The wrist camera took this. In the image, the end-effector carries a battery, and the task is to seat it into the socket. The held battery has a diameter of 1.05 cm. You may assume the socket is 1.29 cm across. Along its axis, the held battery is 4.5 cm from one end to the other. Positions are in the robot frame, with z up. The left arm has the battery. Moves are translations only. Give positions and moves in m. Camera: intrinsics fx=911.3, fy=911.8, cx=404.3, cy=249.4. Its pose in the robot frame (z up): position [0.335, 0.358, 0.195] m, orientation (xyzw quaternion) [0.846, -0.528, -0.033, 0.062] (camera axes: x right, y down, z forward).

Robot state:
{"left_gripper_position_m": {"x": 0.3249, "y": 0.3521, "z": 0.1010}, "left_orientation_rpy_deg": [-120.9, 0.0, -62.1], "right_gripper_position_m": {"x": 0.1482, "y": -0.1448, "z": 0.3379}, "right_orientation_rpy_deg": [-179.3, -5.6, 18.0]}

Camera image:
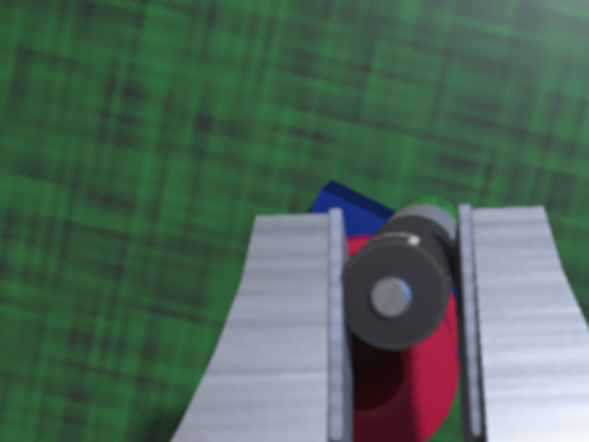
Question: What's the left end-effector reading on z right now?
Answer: 0.1010
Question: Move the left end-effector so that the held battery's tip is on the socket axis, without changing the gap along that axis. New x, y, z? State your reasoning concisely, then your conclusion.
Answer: Now at {"x": 0.3249, "y": 0.3521, "z": 0.1010}
Move by {"x": -0.0239, "y": -0.0009, "z": 0.0000}
x: 0.3249 - 0.0239 = 0.3010
y: 0.3521 - 0.0009 = 0.3512
z: 0.1010 + 0.0000 = 0.1010
So: {"x": 0.3010, "y": 0.3512, "z": 0.1010}
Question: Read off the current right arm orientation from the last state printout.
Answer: [-179.3, -5.6, 18.0]
